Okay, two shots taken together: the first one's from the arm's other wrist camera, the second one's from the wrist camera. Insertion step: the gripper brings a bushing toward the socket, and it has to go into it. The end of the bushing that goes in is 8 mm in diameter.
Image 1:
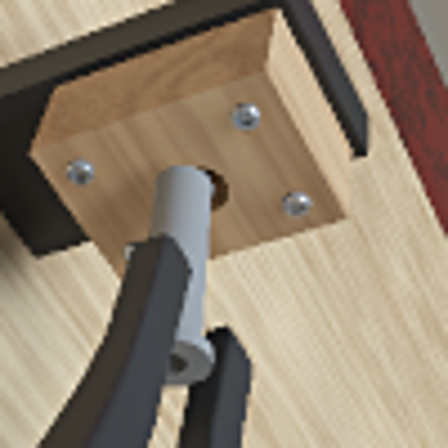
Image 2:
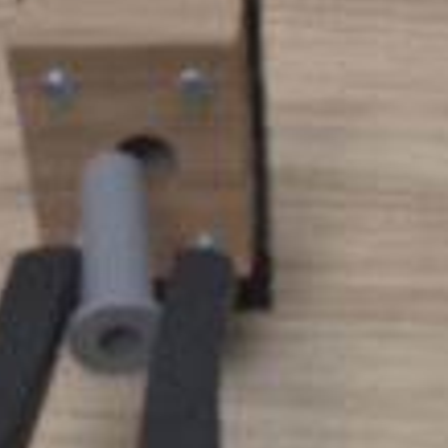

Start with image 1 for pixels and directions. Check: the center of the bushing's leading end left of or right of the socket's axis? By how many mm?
2 mm left
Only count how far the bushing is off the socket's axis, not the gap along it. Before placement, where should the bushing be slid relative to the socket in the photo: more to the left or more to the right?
It should be slid more to the right.
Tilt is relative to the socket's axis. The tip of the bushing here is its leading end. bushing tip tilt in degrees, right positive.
-6
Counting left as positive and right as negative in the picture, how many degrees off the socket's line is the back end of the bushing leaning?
-6°
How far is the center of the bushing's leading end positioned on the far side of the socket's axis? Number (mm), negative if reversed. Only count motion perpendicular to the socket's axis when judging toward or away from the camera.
-3
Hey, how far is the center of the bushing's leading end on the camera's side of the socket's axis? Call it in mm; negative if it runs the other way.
+3
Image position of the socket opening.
(200, 190)
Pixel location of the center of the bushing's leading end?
(183, 185)
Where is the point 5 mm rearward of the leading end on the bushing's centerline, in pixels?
(180, 213)
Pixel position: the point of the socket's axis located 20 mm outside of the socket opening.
(179, 289)
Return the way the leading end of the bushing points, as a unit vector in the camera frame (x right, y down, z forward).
[-0.08, -0.73, 0.68]
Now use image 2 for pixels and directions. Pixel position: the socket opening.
(145, 160)
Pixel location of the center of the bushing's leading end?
(111, 177)
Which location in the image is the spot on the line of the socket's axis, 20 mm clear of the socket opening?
(127, 266)
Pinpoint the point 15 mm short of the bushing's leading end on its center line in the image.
(115, 255)
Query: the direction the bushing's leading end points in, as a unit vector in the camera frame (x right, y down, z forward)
[-0.21, -0.57, 0.79]
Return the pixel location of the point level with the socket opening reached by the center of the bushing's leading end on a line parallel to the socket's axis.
(115, 162)
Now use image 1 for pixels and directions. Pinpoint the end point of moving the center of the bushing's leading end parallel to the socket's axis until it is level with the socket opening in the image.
(186, 170)
